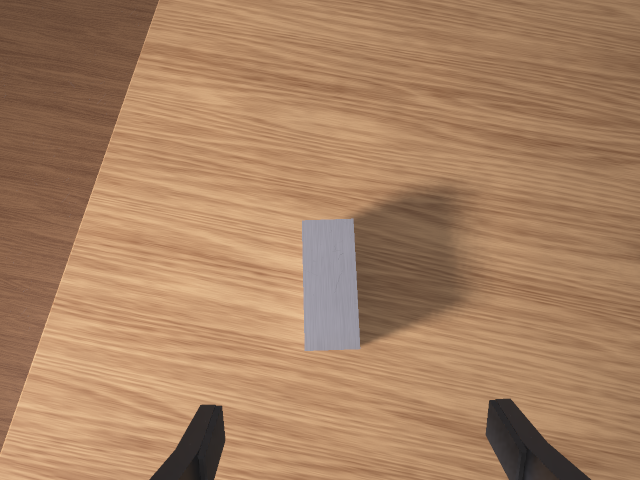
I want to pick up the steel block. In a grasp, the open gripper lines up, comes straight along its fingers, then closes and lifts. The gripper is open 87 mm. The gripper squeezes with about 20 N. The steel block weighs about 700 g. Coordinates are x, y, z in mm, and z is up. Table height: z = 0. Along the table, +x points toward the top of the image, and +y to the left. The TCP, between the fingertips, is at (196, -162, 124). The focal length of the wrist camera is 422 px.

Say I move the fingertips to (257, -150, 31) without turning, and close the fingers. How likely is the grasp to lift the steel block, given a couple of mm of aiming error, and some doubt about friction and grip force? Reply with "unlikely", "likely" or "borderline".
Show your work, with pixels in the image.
Open fingertips: (245, 281) and (395, 278)
Their height above the table: 31 mm
Way in: clear.
The fingers overlap it by 15 mm from their tips.
Width at the pads: 29 mm
Once gripped, the pads press on it head-on.
Weight: about 700 g
Center of mass: (329, 287)
The pads can hold that.
Answer: likely

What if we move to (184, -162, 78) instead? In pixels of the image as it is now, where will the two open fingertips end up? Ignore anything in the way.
(247, 433) and (449, 429)

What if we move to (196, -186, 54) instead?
(305, 396) and (481, 393)

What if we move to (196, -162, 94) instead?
(241, 409) and (458, 404)

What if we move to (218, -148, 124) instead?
(188, 352) and (441, 347)

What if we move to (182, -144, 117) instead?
(176, 461) and (431, 456)

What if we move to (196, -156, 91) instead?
(227, 407) and (441, 403)

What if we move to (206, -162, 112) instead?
(233, 386) and (471, 382)
